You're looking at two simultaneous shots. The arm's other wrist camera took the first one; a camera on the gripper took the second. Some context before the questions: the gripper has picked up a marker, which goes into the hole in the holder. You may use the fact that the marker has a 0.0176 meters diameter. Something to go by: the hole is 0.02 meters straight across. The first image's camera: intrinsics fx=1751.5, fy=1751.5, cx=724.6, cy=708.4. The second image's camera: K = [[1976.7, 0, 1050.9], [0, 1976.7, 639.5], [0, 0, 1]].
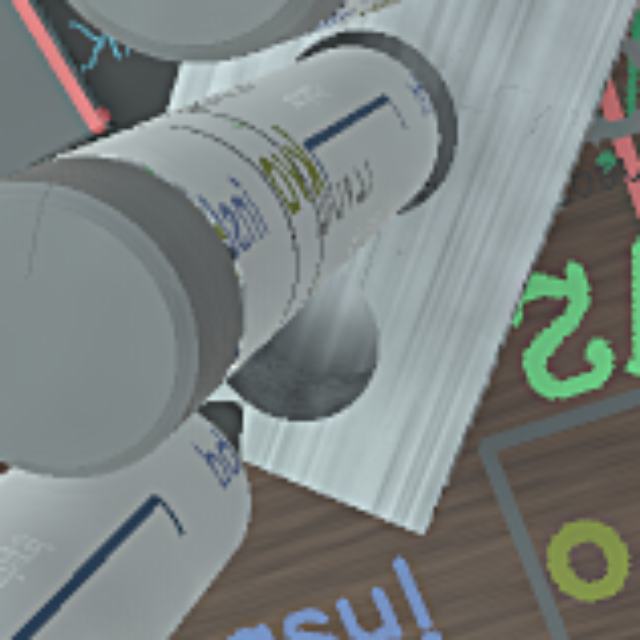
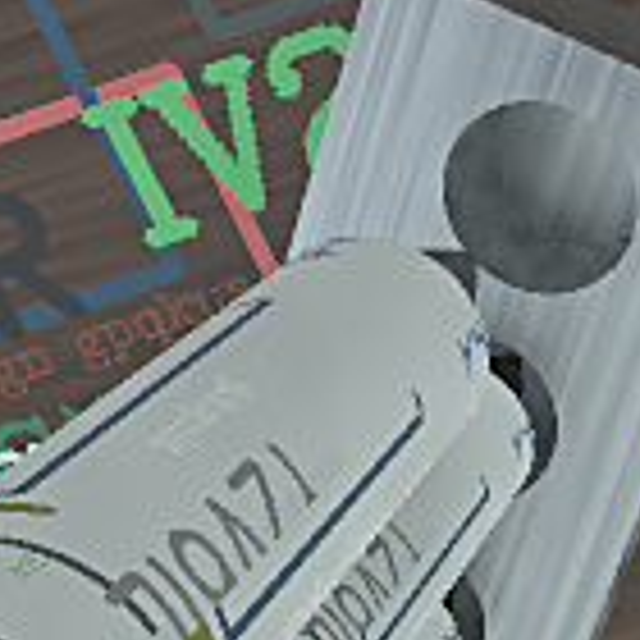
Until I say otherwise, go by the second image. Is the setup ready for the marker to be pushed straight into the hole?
Yes. It's lined up and straight, so slide it straight in.
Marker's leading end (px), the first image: (234, 408)
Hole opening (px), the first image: (293, 338)
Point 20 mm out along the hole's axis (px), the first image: (251, 381)
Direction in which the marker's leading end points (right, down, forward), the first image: [0.01, -0.42, 0.91]
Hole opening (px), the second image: (540, 199)
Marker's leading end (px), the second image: (467, 258)
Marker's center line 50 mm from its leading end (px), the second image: (276, 443)
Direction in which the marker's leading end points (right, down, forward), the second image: [-0.01, -0.42, 0.91]
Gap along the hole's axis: 27.9 mm
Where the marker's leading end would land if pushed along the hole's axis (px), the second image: (539, 191)
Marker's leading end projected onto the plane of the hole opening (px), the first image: (294, 345)
